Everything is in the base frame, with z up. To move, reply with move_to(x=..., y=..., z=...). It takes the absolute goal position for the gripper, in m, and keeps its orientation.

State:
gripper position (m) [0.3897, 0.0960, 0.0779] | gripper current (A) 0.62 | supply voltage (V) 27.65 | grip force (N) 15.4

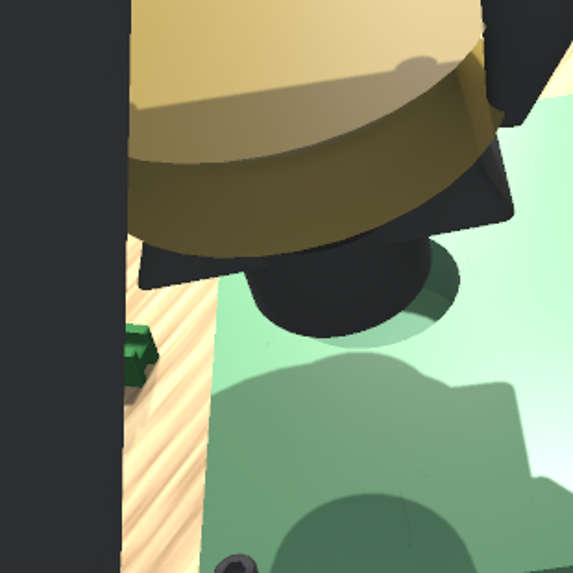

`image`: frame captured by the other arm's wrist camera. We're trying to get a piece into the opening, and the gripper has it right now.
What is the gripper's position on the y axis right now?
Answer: 0.0960 m

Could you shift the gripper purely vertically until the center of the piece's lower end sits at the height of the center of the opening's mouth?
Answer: move_to(x=0.3897, y=0.0960, z=0.0595)
